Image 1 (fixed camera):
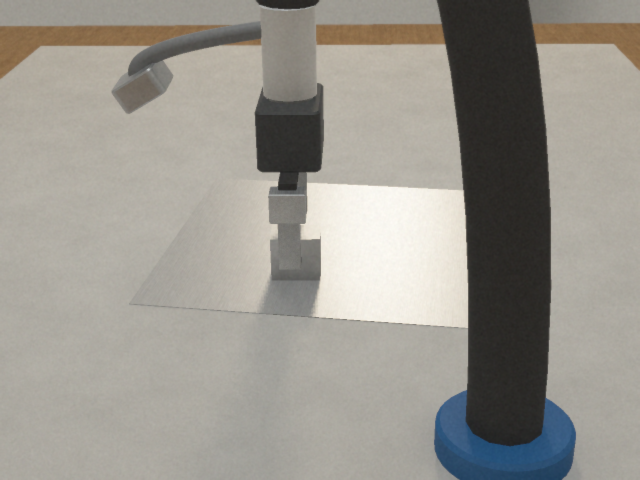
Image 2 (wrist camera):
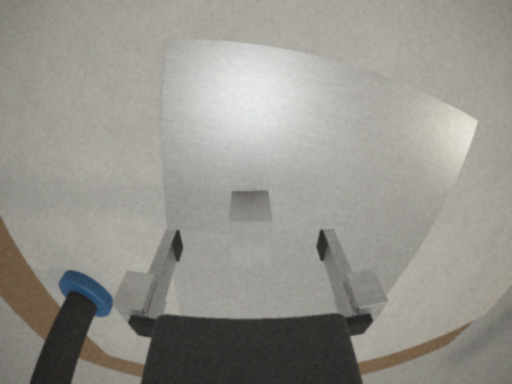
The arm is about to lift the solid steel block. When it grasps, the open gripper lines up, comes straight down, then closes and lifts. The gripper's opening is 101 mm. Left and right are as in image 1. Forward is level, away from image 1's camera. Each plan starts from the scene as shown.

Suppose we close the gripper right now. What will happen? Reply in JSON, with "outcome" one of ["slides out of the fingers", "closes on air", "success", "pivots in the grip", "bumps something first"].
{"outcome": "success"}

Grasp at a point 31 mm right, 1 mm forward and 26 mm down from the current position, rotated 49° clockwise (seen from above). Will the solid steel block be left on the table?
Yes

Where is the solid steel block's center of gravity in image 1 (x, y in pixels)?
(296, 252)

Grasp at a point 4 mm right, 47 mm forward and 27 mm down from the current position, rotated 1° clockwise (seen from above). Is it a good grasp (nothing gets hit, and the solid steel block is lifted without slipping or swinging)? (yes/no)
no

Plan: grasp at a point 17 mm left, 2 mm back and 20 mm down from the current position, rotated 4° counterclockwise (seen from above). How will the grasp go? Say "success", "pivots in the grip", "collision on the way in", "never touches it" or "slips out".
success

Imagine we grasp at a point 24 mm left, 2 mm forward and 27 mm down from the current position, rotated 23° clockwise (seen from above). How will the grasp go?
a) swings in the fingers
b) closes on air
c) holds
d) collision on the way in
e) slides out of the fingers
e

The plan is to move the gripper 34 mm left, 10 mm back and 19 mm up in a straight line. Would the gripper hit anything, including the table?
No

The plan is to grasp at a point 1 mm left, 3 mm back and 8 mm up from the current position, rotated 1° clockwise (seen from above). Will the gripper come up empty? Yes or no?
Yes

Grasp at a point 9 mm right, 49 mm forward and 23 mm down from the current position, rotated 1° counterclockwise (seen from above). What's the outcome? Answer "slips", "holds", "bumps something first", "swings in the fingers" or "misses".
bumps something first

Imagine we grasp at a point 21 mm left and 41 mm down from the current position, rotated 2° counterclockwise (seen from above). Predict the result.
A finger hits the table on the way in.
